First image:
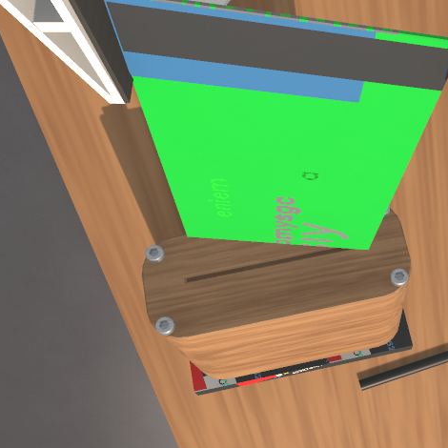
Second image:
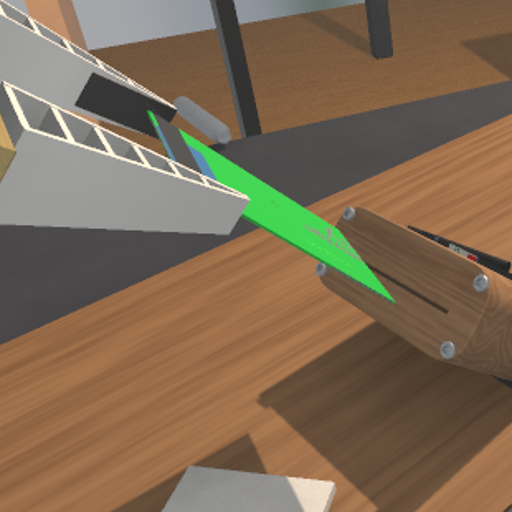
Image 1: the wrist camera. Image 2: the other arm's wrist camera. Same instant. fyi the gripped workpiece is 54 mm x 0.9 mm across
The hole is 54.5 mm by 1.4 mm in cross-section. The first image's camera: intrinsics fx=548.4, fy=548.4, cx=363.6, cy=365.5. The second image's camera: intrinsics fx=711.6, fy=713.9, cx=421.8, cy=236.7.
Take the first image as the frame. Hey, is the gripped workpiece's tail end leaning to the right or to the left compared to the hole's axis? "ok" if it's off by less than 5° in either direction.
Right

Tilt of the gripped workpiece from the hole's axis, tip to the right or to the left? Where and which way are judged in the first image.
Left

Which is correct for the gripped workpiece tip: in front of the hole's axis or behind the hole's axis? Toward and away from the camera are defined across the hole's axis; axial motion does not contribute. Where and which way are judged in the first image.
In front

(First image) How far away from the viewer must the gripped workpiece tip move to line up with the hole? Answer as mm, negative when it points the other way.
1.8

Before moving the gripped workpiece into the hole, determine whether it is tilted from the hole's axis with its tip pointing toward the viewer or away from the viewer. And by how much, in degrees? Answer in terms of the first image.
7.2° away

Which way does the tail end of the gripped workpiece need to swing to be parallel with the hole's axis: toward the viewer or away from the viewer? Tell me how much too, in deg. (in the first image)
7.2° away

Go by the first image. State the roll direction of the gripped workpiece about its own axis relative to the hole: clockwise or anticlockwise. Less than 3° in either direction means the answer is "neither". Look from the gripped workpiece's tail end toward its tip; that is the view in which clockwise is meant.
Clockwise

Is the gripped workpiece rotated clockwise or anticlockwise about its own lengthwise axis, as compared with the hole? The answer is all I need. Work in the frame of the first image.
Clockwise
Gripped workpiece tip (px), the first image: (280, 242)
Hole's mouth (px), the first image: (268, 262)
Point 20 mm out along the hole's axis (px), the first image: (258, 232)
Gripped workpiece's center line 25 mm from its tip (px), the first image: (282, 204)
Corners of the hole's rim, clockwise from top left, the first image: (188, 276), (346, 245), (347, 248), (189, 280)
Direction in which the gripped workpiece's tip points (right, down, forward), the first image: [-0.17, 0.18, 0.97]
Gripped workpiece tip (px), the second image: (364, 264)
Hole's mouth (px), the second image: (396, 282)
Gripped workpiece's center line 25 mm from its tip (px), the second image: (314, 234)
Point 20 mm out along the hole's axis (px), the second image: (361, 268)
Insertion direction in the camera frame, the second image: [0.60, 0.30, 0.74]
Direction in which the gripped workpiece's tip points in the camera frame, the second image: [0.63, 0.44, 0.64]
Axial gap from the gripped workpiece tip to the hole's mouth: 14.1 mm
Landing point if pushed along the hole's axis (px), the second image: (388, 274)
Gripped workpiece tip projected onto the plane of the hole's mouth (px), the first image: (286, 262)

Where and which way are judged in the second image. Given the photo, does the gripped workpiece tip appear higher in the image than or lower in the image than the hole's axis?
Higher

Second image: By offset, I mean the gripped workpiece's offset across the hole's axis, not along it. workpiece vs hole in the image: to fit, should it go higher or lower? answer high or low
low
